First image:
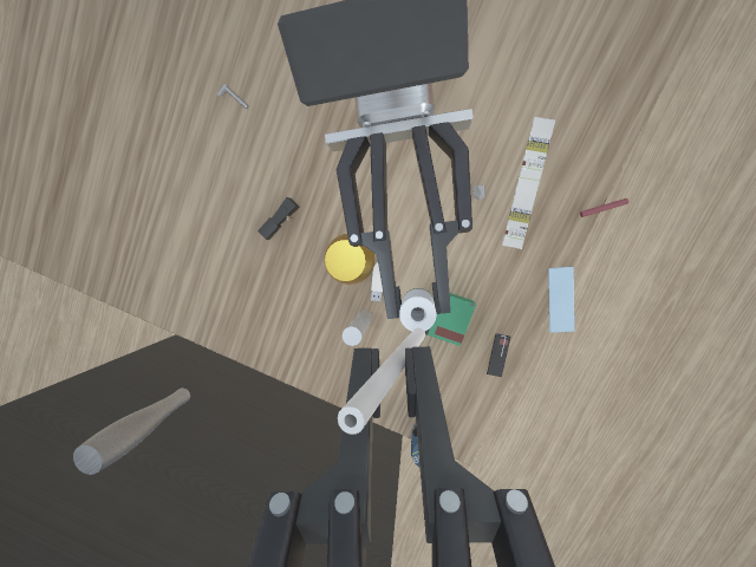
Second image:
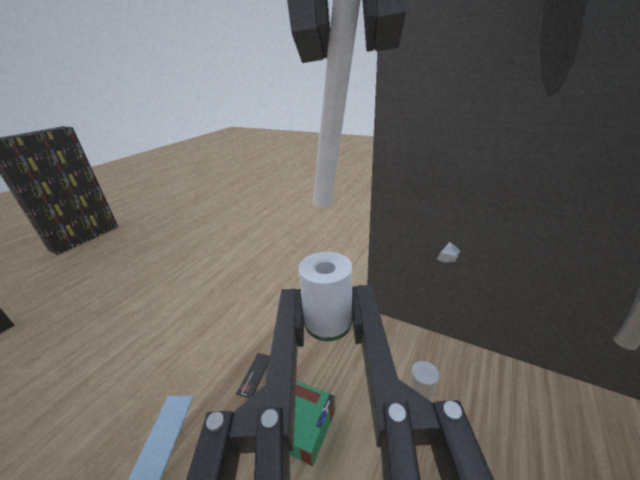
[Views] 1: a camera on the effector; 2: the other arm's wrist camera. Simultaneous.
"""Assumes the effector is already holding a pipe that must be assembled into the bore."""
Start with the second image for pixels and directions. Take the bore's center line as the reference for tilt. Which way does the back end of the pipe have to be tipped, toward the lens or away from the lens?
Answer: Away from the lens

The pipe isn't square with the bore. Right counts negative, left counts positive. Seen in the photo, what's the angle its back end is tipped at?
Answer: -8.8°

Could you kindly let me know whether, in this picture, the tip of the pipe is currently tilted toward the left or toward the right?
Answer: The tip is tilted toward the left.

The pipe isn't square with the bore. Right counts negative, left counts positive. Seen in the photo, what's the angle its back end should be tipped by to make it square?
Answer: 8.8°

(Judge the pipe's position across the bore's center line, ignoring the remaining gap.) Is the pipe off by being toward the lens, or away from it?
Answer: Away from the lens, 4.0 mm.

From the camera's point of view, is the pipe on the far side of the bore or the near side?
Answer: The far side
